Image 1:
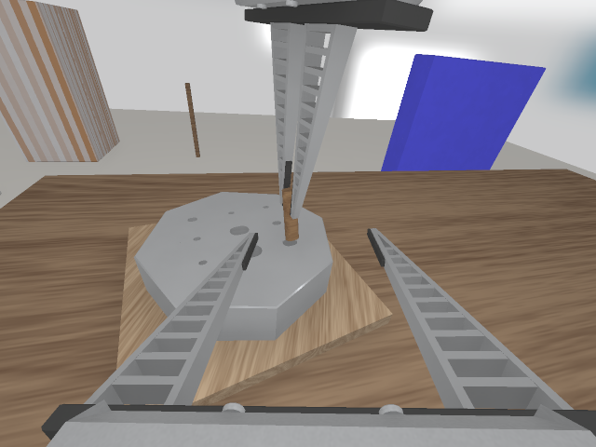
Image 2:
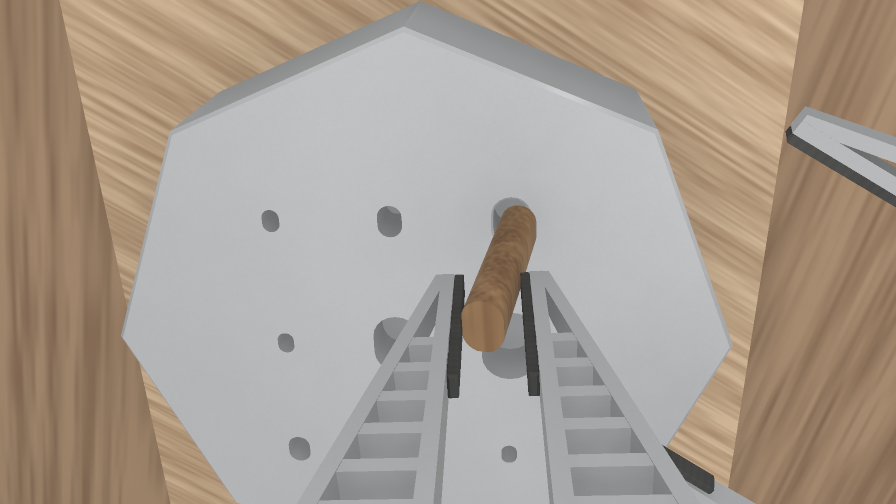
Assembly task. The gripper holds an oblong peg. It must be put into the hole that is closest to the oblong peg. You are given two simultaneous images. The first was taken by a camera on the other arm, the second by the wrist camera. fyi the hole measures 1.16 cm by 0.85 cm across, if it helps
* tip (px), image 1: (292, 238)
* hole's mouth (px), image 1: (289, 242)
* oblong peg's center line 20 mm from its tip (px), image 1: (290, 216)
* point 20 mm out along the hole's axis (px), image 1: (291, 222)
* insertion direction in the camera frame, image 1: [-0.09, 0.81, 0.57]
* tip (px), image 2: (518, 227)
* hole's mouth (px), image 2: (511, 222)
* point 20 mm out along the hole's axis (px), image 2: (511, 259)
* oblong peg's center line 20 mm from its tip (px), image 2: (503, 270)
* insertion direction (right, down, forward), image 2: [0.07, -0.43, 0.90]
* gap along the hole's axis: 5.2 mm
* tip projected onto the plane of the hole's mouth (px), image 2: (518, 218)
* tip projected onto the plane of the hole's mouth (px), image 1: (291, 243)

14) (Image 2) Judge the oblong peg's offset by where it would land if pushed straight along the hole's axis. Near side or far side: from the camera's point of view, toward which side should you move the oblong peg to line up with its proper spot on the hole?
Far side

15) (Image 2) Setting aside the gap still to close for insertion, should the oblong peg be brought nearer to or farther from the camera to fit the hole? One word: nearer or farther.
farther

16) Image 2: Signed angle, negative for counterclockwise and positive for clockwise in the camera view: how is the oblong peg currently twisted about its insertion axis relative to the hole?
-2°

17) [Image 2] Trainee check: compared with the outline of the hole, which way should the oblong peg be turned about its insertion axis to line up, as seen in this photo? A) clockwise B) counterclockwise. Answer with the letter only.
A

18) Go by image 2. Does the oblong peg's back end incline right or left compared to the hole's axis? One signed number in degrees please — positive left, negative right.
10

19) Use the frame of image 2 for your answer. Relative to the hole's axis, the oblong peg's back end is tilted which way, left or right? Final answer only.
left

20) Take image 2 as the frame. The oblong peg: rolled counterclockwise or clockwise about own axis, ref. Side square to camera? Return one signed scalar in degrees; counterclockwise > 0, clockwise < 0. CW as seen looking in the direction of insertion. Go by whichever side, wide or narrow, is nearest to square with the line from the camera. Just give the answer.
19

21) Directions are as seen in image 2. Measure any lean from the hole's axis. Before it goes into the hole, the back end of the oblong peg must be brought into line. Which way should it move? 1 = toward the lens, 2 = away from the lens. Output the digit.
1

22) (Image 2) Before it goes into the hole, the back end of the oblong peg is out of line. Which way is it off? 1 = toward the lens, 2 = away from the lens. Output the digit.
2
